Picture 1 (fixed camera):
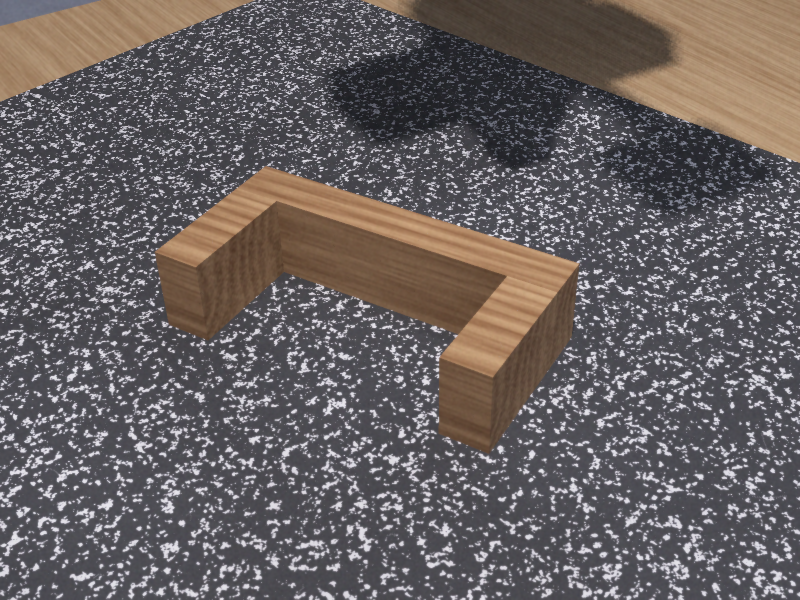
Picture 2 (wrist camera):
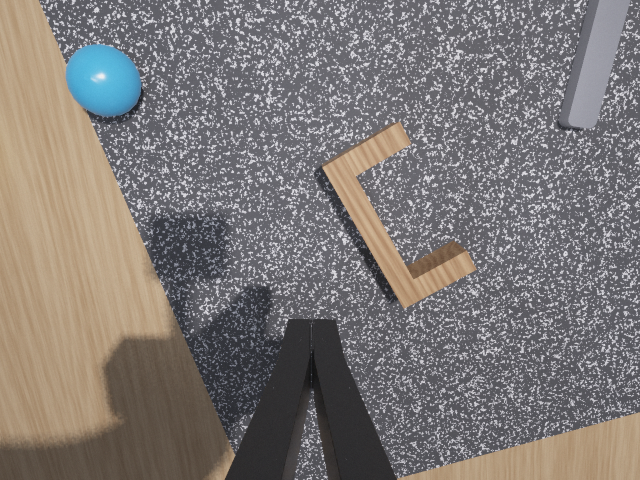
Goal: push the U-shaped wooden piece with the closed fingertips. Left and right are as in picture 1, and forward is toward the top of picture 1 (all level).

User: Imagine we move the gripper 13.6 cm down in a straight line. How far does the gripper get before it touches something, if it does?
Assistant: All the way
